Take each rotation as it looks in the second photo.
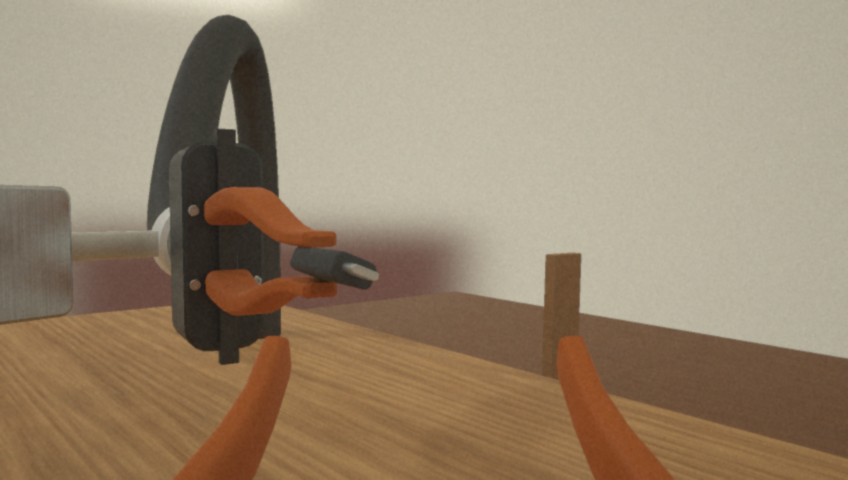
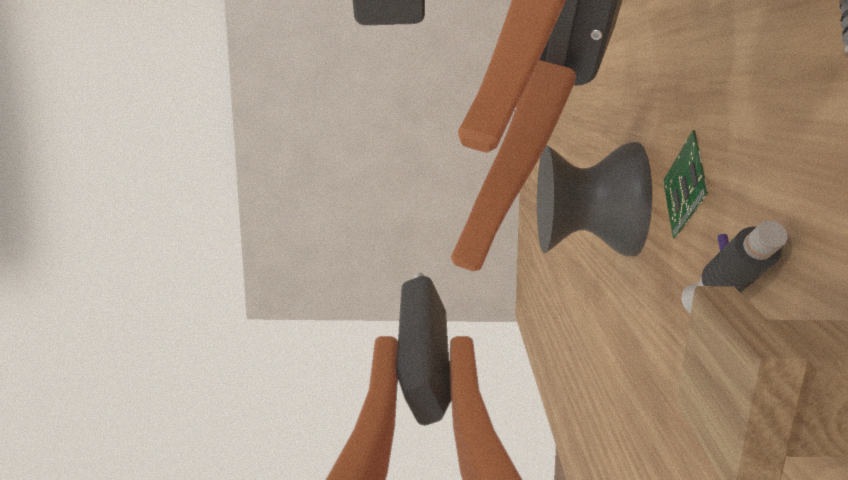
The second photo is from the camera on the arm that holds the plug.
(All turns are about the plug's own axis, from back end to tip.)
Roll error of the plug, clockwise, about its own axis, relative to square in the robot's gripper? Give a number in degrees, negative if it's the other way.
-23
